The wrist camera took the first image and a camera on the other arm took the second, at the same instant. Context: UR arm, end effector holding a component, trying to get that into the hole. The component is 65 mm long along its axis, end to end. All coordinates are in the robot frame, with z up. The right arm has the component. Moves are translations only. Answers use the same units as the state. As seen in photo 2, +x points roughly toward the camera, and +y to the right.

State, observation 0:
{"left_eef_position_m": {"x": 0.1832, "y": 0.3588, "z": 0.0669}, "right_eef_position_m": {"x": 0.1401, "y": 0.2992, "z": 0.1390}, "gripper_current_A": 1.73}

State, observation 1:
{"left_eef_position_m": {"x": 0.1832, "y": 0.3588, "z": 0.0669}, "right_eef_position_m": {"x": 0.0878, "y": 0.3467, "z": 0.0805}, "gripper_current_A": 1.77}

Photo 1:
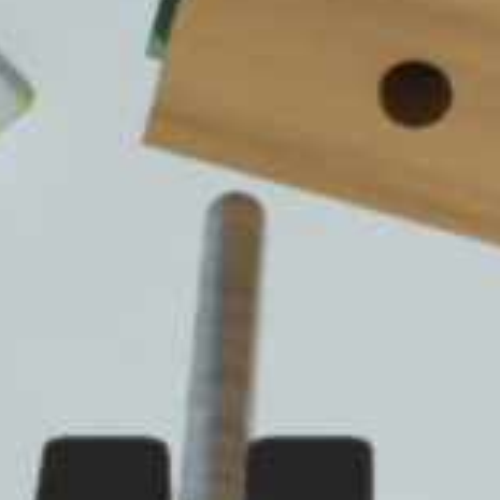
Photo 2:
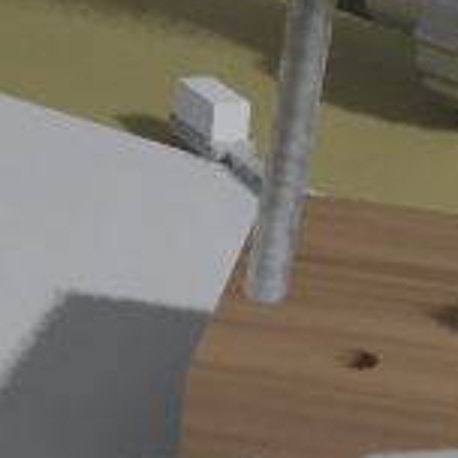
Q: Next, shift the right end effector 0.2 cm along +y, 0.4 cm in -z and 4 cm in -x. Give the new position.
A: {"x": 0.0478, "y": 0.3487, "z": 0.0765}

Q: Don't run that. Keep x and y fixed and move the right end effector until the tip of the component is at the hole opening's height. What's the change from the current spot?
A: {"x": 0.0000, "y": 0.0000, "z": -0.0092}

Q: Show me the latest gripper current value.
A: 1.77 A

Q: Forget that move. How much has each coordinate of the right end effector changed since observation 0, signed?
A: {"x": -0.0523, "y": 0.0475, "z": -0.0585}
